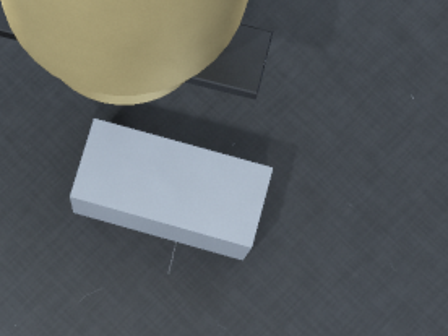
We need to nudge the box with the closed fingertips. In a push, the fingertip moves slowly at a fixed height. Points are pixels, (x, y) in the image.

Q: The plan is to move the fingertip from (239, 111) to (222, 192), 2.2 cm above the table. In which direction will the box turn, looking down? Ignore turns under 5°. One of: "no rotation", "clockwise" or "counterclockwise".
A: clockwise
